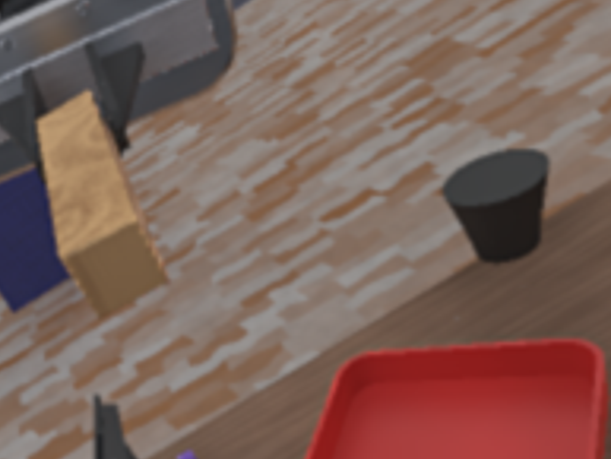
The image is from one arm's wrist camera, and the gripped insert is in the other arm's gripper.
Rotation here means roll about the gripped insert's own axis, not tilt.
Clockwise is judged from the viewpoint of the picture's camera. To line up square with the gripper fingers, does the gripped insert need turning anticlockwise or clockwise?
Clockwise
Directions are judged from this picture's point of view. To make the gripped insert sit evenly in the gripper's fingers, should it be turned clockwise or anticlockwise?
Clockwise
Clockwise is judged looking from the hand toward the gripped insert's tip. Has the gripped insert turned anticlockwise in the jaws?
No
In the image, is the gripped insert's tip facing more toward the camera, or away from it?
Toward
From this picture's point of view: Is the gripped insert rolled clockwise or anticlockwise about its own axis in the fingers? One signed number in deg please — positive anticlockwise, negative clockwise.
7
